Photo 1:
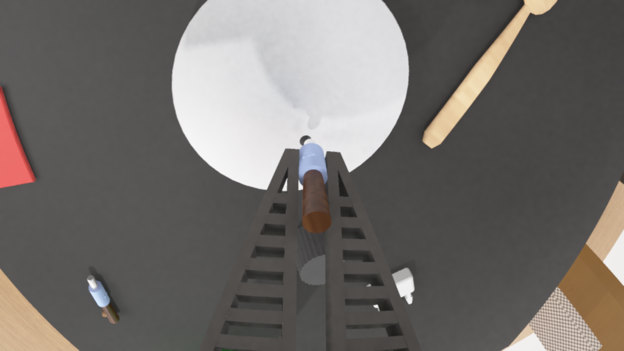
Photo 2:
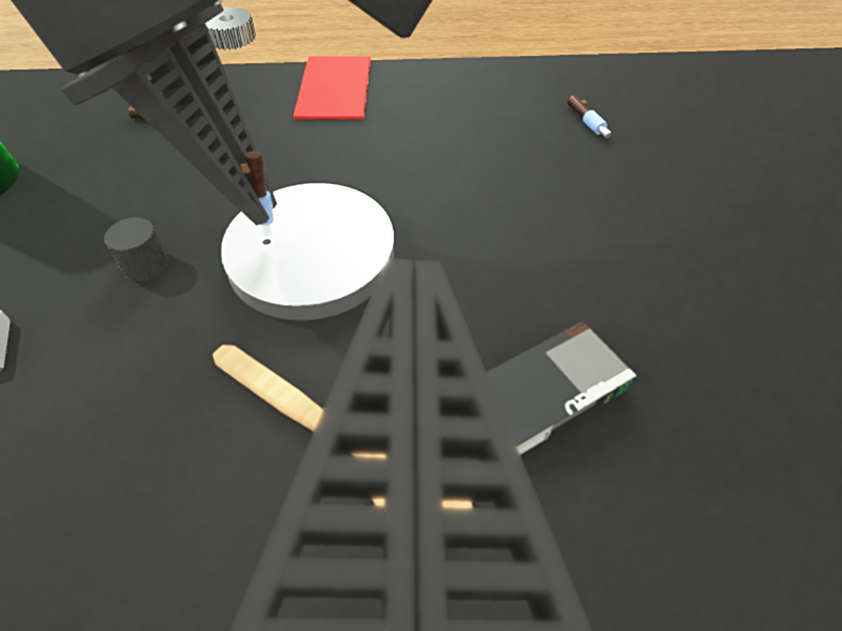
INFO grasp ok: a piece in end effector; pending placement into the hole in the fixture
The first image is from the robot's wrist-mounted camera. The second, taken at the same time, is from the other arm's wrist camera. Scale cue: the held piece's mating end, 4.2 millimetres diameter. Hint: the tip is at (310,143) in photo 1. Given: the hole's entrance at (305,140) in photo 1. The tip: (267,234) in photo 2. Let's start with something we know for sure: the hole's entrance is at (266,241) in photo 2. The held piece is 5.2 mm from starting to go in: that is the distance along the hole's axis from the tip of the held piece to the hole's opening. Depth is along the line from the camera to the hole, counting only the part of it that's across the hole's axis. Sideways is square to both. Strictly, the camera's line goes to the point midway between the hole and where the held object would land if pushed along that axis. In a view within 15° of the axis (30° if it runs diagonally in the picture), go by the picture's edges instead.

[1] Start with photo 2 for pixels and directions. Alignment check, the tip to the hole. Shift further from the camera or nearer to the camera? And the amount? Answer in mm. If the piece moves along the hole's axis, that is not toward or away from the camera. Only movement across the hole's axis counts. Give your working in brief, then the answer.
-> Photo 2: tip at (267,234), hole at (266,241)
Photo 1: tip at (310,143), hole at (305,140)
Let g be the gap along the axis, d the offset away from photo 2's camera, and s the offset to the right in photo 2
s ≈ 1.3 mm
In photo 2 it looks 3.2 mm out along the axis: 0.73 g + 0.68 d = 3.2
In photo 1 it looks 0.9 mm across the axis (right is positive): -1.0 d + 0.02 s = 0.9
Solving: g = 5.2 mm, d = -0.9 mm
Answer: 0.9 mm further
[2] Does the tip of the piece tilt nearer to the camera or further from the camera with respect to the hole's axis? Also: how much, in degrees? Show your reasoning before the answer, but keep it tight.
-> If it were straight, the piece would be seen about 48° from end-on
It's seen about 57° from end-on
Its rear end leans 57 - 48 = 9° further from the camera, so its tip points nearer to the camera
Answer: 9° nearer
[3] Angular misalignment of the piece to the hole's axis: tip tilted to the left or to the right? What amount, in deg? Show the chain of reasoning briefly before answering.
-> Tip at (267,234)
30 mm back along its center line: (257,175)
If it were straight, that would be at (253,183)
The difference has a component of 5.9 px to the right
At about 2.4 px/mm, that's 5.9 / 2.4 = 2.5 mm
Its rear end leans asin(2.5 / 30) = 5° that way, so its tip points to the left
Answer: 5° left
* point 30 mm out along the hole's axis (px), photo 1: (328,190)
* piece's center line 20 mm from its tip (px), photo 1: (312,176)
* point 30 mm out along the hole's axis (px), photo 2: (252,192)
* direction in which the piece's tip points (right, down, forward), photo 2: [-0.02, 0.76, 0.65]
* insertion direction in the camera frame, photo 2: [0.00, 0.62, 0.78]
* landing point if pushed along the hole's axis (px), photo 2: (270,242)
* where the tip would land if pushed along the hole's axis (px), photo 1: (306,136)
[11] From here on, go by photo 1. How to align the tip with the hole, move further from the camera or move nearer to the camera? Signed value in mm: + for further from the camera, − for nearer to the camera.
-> 1.3
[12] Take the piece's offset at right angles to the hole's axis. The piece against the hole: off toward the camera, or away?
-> toward the camera
